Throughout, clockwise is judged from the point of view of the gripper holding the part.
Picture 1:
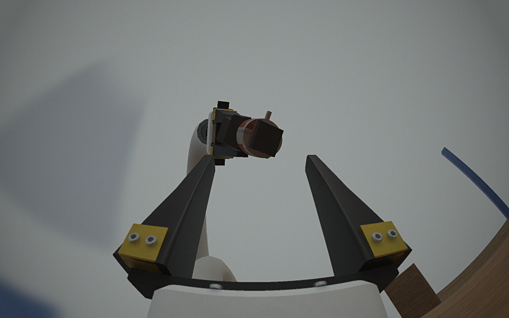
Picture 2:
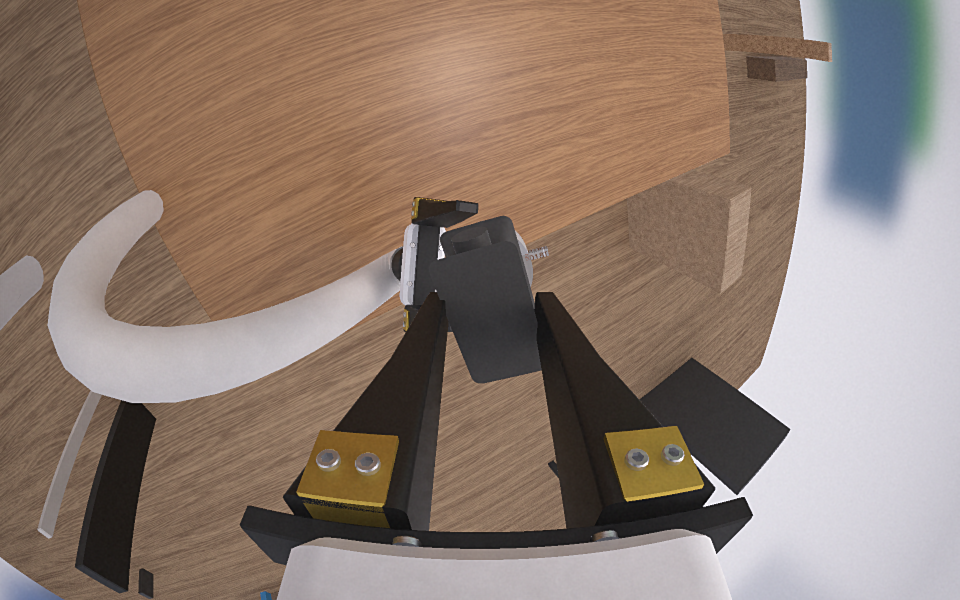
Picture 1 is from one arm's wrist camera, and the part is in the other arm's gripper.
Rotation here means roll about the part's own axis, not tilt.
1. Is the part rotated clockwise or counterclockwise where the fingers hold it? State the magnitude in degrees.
16.9 degrees counterclockwise

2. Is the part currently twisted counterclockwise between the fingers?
Yes

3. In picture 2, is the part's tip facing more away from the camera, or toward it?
Away
